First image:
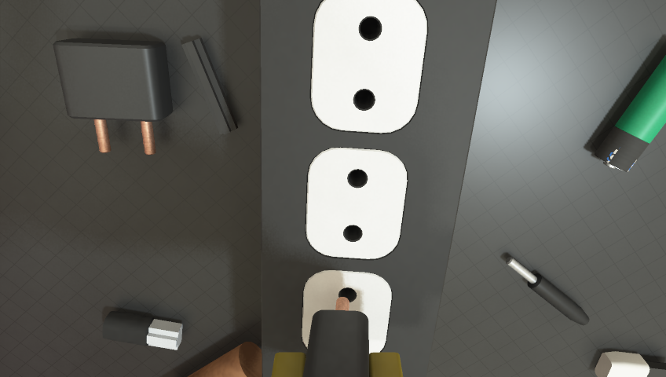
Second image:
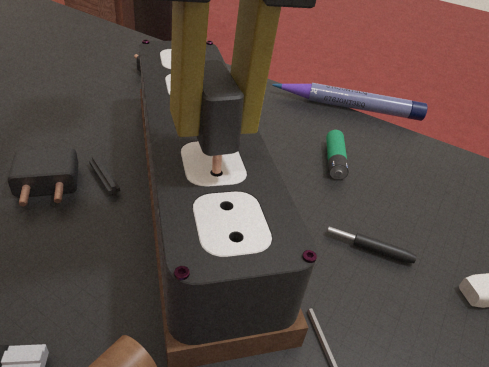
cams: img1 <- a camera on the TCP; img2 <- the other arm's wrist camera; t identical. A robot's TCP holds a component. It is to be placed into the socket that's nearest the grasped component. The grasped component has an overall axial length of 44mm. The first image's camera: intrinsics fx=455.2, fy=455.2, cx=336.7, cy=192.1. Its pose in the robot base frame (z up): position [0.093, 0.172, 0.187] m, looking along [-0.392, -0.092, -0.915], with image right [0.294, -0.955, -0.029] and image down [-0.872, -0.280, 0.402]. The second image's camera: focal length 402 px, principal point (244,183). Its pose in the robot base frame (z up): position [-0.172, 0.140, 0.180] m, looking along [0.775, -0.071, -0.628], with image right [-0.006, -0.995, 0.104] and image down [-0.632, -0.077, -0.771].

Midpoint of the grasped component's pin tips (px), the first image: (342,323)
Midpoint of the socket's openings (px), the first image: (345,317)
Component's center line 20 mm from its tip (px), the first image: (339,366)
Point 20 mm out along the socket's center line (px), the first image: (344,359)
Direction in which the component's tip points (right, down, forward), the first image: [0.06, -0.40, 0.92]
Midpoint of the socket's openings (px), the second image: (213,161)
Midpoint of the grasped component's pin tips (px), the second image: (211,160)
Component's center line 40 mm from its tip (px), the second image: (214,86)
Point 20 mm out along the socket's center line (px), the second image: (215,127)
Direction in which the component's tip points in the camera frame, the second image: [-0.08, 0.77, 0.63]
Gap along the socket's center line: 2 mm
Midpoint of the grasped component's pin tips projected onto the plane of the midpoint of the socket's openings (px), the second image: (211,163)
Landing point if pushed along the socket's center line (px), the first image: (342,320)
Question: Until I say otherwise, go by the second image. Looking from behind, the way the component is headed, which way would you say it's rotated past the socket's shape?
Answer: Counterclockwise.
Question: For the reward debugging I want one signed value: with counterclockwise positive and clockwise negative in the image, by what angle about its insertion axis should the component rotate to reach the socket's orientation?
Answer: -3°
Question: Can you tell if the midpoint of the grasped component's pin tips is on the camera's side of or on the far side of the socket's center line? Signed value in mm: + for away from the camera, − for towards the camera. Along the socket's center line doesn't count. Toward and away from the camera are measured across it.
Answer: -2
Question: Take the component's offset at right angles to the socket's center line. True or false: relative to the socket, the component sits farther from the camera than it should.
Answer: False
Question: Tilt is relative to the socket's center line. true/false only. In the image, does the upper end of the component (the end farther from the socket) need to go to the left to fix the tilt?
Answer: false
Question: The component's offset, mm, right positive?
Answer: -1 mm
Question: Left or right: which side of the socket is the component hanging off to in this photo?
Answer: left
